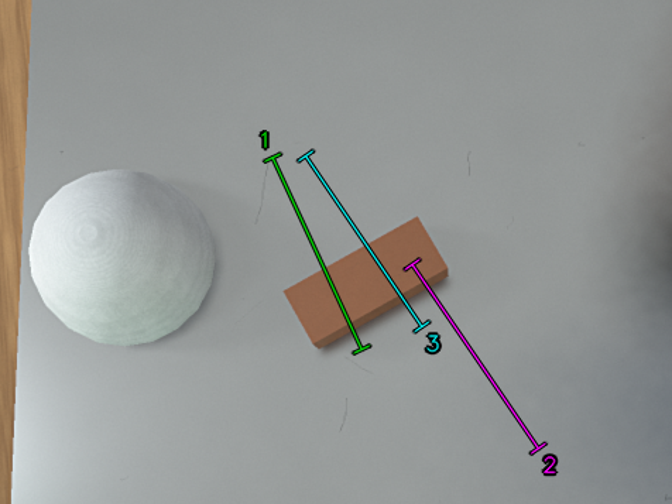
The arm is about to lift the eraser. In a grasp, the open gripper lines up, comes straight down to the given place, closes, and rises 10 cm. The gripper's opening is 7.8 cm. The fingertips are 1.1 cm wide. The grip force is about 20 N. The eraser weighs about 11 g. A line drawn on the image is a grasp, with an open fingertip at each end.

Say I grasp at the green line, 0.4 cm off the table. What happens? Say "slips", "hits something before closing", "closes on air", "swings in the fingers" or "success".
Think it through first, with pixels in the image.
Open fingertips: (272, 157) and (361, 349)
Way in: clear.
The fingers overlap it by 0.8 cm from their tips.
Width at the pads: 2.4 cm
Once gripped, the pads press on it head-on.
Weight: about 11 g
Center of mass: (367, 283), 1.2 cm horizontally from the middle of where it's gripped
The pads can hold that.
Answer: success
